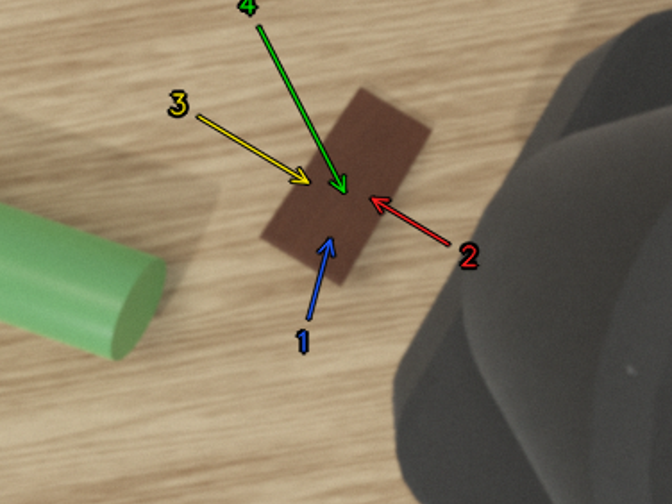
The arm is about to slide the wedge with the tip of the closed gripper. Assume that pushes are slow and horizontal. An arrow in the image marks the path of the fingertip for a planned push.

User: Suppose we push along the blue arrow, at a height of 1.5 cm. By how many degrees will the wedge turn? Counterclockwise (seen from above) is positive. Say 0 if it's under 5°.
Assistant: 0
